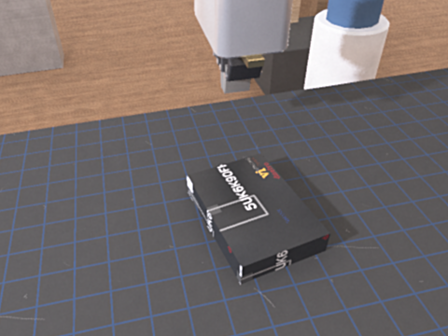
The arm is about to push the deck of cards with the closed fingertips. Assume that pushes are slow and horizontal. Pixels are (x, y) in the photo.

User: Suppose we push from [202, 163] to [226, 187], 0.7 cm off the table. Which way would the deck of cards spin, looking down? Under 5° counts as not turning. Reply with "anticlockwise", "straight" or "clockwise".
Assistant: straight
